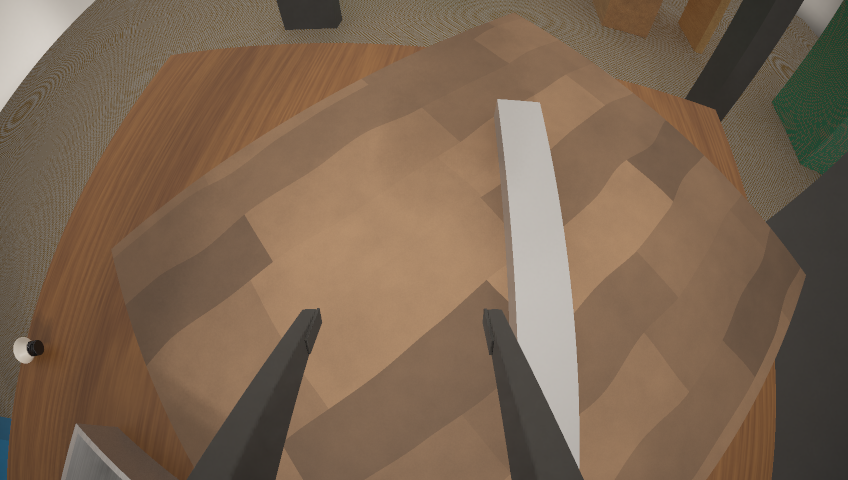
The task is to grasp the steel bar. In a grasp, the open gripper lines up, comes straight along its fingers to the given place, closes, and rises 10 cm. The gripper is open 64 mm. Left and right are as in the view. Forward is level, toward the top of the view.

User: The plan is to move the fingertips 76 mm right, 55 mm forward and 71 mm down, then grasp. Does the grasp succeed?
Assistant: Yes

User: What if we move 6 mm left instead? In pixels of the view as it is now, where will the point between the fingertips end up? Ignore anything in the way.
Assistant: (385, 316)

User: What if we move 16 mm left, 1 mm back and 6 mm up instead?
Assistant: (357, 314)
